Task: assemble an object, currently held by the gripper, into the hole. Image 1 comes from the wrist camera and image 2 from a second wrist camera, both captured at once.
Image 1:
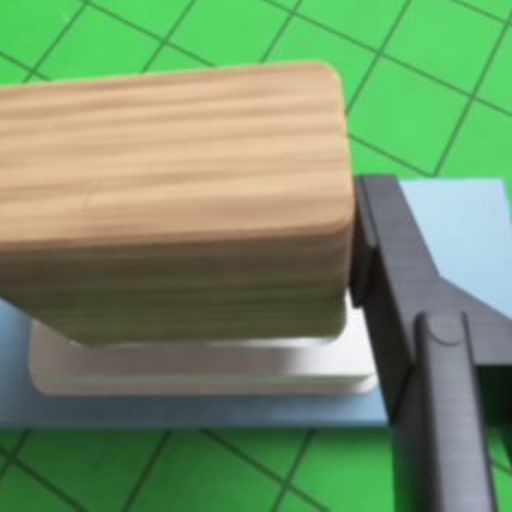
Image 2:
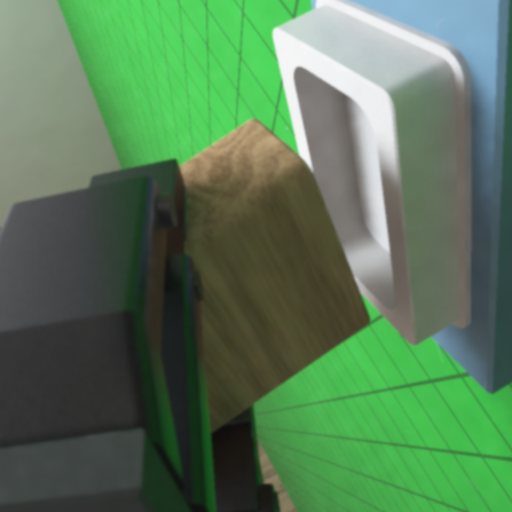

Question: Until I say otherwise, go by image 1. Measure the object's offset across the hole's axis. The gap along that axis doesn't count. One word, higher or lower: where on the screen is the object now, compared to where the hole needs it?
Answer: lower
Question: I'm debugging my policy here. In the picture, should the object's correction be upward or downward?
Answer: Upward
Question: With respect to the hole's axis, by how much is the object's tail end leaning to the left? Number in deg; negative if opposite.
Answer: 8
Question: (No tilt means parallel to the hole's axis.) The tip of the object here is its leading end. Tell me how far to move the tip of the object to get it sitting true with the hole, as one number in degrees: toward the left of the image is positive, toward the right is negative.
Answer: 8°
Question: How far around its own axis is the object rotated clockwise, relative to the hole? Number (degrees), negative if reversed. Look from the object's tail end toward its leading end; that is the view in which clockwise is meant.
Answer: 0
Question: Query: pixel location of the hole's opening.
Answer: (201, 277)
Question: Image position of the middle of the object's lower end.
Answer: (201, 283)
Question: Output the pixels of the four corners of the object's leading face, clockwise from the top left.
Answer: (77, 239), (330, 226), (341, 333), (71, 341)
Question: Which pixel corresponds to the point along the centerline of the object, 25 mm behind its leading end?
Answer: (182, 251)
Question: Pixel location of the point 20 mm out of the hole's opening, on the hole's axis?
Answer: (200, 252)
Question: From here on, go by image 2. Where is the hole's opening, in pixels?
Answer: (346, 196)
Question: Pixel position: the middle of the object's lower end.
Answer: (317, 225)
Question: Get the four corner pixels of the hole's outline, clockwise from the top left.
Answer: (288, 57), (372, 111), (398, 320), (329, 250)
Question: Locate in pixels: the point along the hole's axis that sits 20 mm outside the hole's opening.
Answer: (270, 237)
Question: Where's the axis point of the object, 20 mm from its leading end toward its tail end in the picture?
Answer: (242, 276)
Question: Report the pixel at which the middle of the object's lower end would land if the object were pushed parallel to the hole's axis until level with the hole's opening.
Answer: (356, 204)
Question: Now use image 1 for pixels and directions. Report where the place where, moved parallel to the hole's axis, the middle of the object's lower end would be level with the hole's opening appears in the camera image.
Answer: (202, 294)
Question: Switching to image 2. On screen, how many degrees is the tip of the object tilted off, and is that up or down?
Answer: 5°, up
